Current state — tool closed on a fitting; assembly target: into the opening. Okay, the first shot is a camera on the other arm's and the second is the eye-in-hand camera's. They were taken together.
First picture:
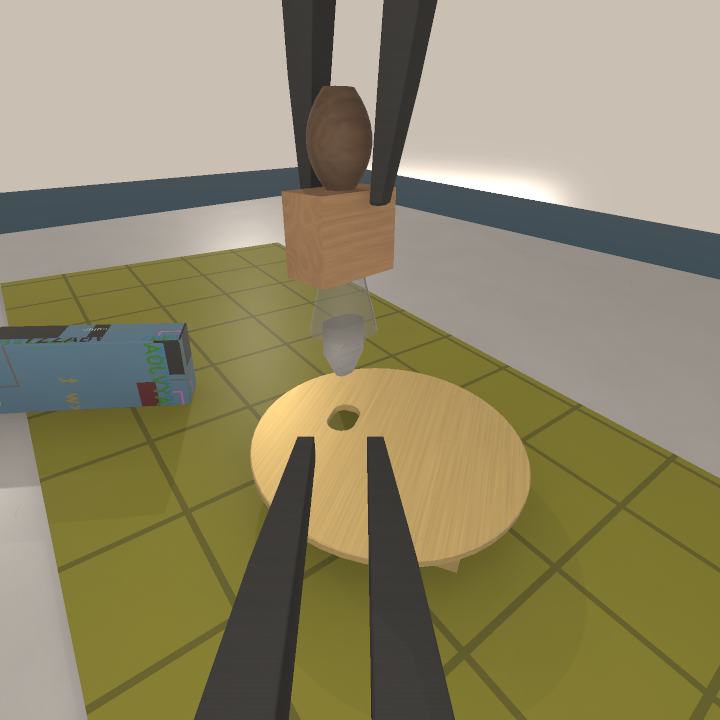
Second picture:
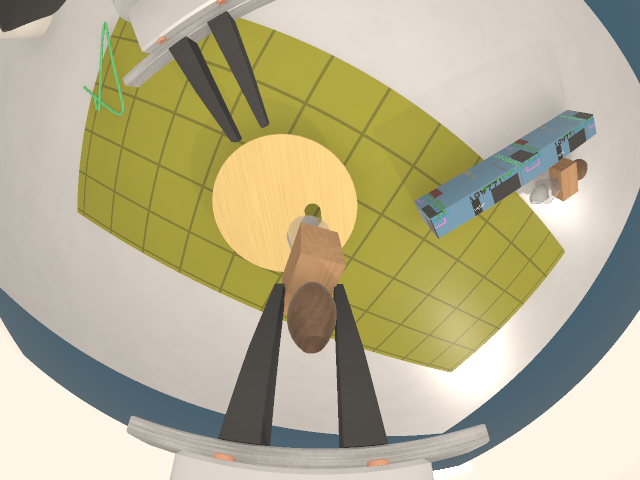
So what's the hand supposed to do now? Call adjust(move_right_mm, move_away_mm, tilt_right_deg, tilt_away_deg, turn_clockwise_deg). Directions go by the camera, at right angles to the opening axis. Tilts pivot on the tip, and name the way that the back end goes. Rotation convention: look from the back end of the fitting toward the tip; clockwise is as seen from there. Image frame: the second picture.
adjust(3.1, 6.0, -4, -1, -26)
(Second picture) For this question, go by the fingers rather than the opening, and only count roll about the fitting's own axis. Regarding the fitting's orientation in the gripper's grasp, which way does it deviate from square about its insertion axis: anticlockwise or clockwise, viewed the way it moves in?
Clockwise
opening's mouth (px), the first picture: (343, 416)
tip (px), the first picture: (344, 372)
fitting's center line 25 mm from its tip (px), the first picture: (343, 306)
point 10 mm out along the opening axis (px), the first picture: (344, 396)
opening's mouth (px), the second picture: (313, 215)
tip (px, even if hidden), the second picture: (307, 221)
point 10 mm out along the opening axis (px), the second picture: (312, 221)
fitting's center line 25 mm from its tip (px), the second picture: (308, 243)
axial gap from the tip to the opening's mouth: 26 mm
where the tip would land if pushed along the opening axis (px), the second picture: (309, 206)
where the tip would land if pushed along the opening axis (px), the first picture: (342, 427)
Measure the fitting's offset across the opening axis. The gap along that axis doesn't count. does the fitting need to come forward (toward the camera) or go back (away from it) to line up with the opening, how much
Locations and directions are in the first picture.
back, 7 mm
